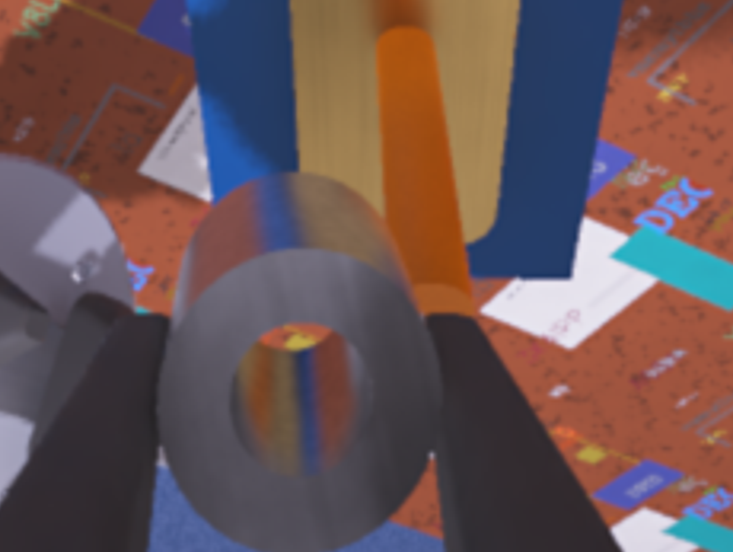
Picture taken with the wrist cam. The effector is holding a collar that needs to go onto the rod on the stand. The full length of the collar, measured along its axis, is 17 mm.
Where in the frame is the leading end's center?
(291, 289)

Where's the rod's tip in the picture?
(431, 309)

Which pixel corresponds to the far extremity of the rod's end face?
(430, 335)

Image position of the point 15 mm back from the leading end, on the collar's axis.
(299, 381)

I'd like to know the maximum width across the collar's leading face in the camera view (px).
242 px

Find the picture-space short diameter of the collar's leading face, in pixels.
224 px

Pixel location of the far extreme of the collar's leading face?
(302, 410)

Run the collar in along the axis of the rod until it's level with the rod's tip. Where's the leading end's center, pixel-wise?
(294, 232)

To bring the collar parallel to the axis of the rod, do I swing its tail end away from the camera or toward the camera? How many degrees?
away, 31°

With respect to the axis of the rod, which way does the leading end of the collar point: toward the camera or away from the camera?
away

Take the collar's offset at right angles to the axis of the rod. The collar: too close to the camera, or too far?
Too close

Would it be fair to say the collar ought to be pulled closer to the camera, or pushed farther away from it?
pushed
